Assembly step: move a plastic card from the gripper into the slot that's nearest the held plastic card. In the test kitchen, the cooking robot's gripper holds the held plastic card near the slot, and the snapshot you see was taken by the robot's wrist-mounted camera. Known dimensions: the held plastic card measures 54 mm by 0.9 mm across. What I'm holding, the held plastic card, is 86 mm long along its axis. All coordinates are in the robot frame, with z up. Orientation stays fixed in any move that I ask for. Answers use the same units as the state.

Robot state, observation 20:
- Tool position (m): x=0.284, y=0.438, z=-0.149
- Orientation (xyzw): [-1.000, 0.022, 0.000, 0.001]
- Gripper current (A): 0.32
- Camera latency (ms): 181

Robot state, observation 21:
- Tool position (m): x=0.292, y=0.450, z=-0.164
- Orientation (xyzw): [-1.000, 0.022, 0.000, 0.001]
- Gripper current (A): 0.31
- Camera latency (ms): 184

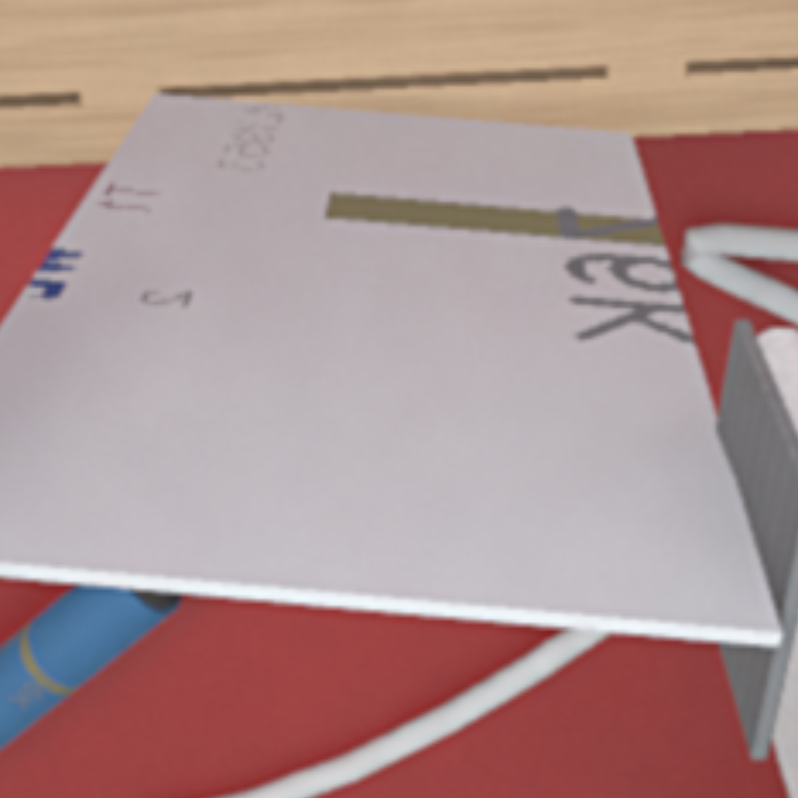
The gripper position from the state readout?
x=0.292, y=0.450, z=-0.164
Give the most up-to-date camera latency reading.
184 ms
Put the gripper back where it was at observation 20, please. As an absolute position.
x=0.284, y=0.438, z=-0.149
